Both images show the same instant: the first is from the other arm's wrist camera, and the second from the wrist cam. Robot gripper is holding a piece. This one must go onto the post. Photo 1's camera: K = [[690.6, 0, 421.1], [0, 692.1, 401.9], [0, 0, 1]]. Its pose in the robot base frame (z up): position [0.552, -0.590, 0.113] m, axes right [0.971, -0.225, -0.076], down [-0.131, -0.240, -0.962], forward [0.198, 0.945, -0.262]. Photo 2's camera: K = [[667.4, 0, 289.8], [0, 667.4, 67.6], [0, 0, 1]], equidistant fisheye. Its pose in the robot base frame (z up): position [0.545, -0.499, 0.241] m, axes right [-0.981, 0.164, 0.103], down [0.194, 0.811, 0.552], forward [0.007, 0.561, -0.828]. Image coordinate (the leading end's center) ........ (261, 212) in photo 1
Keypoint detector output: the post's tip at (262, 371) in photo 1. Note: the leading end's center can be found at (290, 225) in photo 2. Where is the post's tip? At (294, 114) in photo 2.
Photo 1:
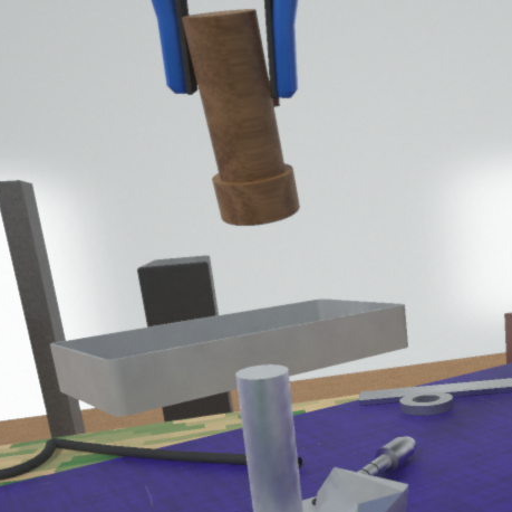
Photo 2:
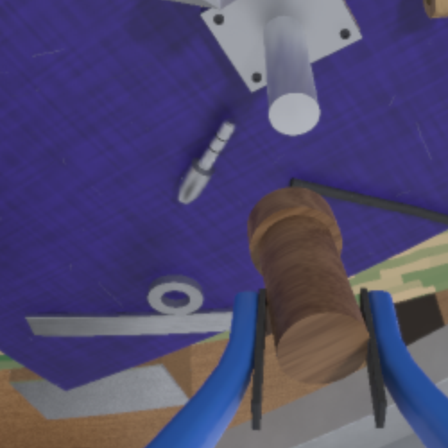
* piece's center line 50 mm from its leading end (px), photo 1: (222, 29)
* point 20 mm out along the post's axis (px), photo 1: (255, 311)
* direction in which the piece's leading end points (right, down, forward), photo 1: [0.08, 0.83, 0.55]
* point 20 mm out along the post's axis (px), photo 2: (299, 150)
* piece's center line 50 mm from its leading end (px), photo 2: (320, 339)
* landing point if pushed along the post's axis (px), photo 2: (280, 123)
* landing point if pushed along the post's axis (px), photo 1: (277, 368)
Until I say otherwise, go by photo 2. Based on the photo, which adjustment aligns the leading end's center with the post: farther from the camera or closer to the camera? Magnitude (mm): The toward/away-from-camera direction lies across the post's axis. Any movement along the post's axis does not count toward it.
closer, 3.0 mm
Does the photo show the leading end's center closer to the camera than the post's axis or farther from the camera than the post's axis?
farther
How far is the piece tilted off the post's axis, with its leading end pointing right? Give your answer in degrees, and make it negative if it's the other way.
-5
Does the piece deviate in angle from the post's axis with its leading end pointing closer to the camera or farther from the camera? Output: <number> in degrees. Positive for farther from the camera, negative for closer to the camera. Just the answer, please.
14
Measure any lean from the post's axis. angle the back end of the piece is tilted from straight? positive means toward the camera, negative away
+14°
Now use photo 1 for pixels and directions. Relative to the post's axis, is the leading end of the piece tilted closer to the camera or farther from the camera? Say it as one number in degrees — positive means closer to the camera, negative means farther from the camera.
-13
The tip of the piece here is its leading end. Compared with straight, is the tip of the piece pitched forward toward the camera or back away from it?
The tip is pitched back away from the camera.
